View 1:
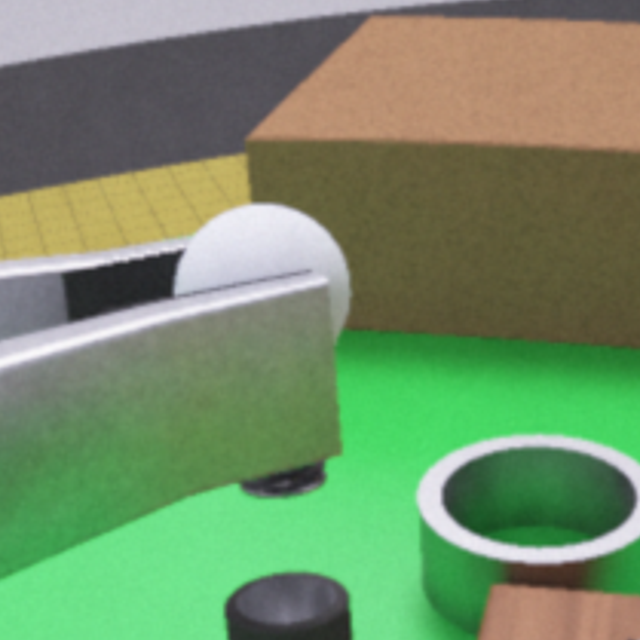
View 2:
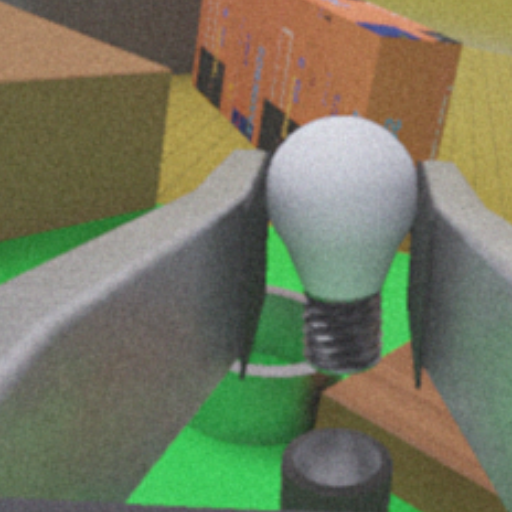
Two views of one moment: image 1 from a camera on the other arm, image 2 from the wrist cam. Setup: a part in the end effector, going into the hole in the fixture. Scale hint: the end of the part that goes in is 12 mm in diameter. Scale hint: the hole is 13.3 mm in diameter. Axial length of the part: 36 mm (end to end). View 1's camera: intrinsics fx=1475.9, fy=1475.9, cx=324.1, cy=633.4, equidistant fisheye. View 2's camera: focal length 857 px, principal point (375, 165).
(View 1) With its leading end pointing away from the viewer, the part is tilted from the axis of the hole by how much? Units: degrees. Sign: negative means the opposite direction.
-4
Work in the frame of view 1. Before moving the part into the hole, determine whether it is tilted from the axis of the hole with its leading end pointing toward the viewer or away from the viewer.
toward
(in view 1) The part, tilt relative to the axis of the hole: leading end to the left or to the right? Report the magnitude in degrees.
0°
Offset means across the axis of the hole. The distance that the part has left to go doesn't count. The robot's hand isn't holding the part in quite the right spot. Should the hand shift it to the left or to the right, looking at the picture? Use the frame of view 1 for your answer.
It should shift it to the left.
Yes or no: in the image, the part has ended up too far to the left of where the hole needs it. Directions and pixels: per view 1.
No
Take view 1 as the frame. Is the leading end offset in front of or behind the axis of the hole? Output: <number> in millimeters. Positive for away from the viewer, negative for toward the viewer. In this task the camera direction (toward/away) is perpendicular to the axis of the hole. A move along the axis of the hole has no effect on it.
0
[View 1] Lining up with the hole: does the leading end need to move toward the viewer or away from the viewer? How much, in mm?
0 mm
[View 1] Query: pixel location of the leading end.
(283, 484)
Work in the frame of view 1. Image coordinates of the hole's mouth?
(286, 598)
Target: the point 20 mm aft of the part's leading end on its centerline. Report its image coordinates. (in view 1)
(267, 334)
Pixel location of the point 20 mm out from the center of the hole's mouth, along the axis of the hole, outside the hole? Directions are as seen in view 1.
(271, 460)
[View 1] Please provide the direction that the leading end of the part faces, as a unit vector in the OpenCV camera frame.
[0.09, 0.90, 0.43]
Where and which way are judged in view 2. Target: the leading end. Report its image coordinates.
(343, 357)
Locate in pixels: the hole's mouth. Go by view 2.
(337, 458)
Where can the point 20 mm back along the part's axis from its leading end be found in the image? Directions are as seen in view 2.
(342, 230)
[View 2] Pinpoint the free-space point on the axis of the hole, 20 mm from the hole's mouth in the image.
(344, 339)
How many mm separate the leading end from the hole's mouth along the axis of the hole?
16 mm
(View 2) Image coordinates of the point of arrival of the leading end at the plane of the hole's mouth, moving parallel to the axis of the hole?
(337, 453)
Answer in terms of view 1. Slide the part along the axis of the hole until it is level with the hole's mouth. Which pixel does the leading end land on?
(294, 596)
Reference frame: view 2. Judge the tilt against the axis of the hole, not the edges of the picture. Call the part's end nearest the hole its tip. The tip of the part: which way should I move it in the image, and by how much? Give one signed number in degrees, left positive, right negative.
4°
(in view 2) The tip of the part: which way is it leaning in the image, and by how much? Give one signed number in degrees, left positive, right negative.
-4°
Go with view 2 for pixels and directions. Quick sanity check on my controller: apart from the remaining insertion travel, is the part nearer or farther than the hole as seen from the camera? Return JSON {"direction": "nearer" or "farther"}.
{"direction": "farther"}
